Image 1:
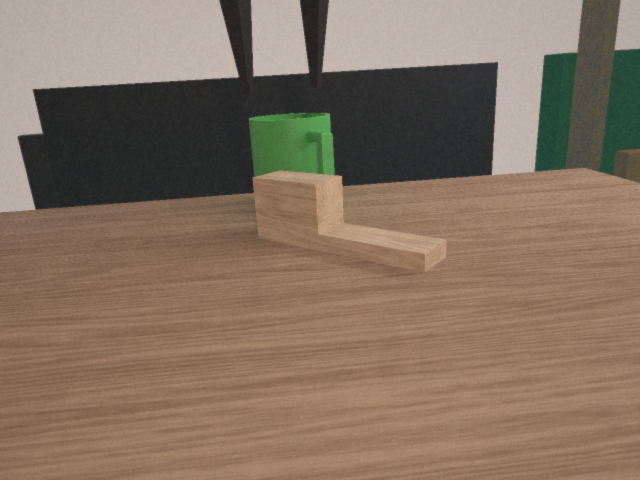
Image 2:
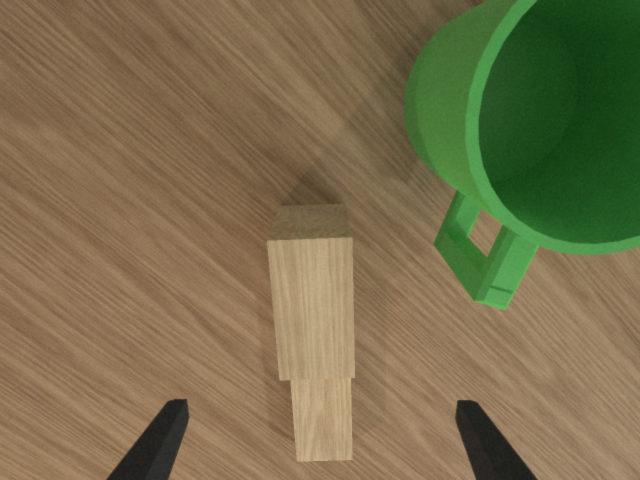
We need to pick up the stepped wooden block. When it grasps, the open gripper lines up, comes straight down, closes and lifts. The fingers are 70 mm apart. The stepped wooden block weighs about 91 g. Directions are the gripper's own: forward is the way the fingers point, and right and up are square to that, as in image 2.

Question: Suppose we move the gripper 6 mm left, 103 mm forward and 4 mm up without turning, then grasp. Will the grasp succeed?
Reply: Yes.
